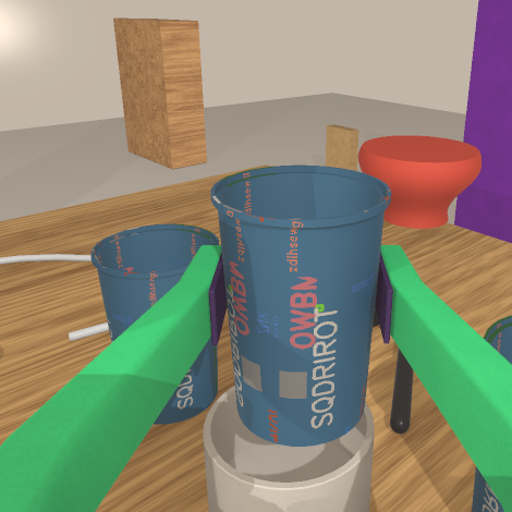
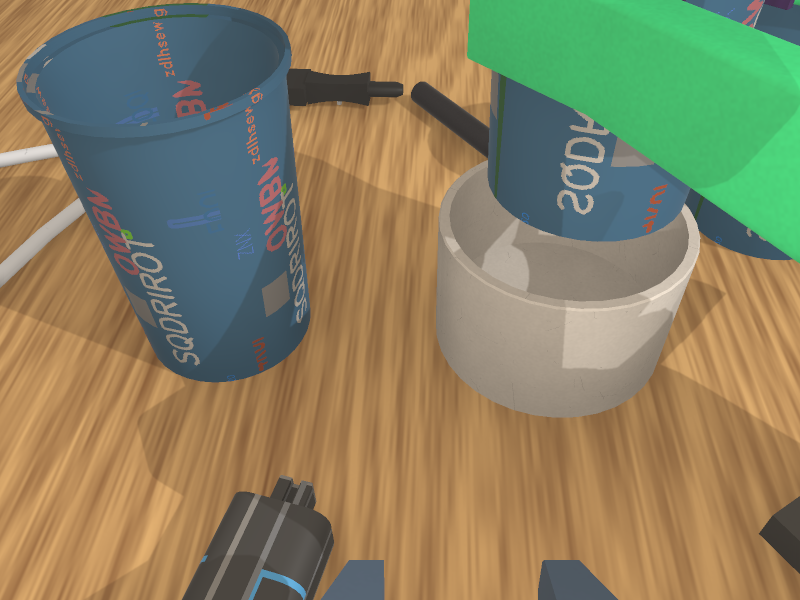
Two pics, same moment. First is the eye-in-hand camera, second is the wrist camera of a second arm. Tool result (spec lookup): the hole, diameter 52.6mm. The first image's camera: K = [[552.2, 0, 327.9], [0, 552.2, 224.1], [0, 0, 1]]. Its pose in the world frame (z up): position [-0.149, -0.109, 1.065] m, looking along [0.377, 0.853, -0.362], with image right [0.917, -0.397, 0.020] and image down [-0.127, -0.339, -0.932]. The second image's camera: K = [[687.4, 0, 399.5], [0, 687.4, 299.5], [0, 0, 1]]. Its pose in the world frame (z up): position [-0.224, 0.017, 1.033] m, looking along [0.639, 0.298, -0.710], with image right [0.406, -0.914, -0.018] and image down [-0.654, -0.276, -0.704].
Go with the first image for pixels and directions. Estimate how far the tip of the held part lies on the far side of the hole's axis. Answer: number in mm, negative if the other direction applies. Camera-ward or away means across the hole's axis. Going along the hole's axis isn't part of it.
-0.4
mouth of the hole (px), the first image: [289, 420]
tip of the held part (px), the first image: [301, 400]
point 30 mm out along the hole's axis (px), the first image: [289, 345]
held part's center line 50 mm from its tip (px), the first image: [301, 263]
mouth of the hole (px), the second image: [566, 218]
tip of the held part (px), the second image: [584, 178]
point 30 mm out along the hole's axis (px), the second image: [590, 96]
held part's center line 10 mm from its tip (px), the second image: [593, 138]
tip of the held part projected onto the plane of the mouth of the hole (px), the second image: [578, 211]
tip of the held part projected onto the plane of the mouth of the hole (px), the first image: [301, 421]
